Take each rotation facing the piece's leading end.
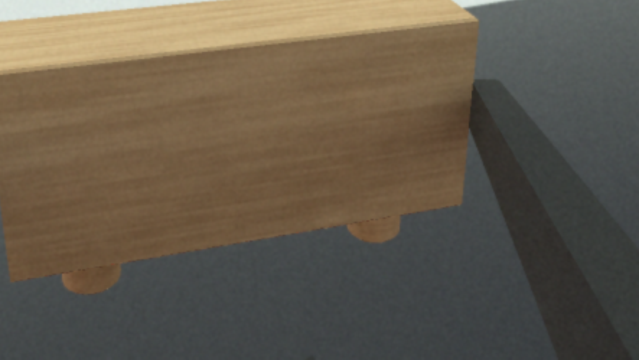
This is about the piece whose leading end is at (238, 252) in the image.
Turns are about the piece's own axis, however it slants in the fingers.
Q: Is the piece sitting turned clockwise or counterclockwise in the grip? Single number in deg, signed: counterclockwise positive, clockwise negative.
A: -16
